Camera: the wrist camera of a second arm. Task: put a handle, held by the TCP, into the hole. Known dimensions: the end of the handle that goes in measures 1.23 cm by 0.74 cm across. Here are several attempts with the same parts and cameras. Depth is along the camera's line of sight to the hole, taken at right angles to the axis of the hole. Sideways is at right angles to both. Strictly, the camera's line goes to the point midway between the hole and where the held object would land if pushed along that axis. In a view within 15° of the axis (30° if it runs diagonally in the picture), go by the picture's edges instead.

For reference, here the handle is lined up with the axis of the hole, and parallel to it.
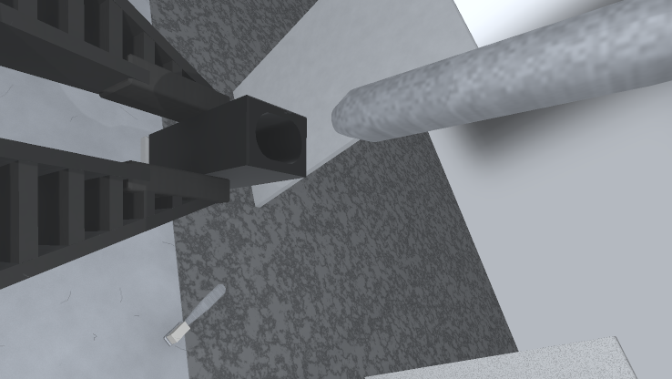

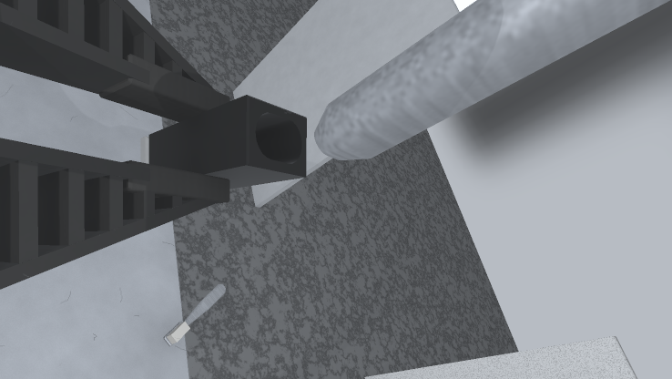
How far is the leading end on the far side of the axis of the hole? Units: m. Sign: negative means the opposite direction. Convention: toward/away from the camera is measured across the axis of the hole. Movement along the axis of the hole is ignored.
-0.0096
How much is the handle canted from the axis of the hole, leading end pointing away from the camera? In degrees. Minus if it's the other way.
-7
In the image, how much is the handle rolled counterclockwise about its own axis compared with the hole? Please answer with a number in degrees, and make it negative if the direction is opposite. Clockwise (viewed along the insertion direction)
-4
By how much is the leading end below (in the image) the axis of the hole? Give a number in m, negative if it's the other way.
+0.0030

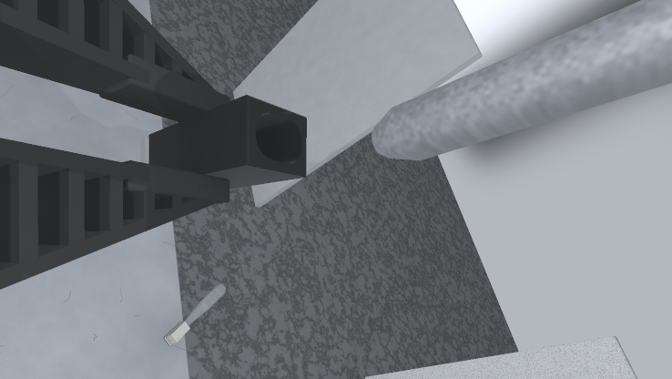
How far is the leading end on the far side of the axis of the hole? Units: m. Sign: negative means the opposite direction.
+0.0001
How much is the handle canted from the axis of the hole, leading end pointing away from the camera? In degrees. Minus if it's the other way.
-3
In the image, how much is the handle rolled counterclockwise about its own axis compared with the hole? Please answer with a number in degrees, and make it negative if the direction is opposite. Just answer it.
-2
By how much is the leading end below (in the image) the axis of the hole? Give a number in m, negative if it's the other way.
+0.0048
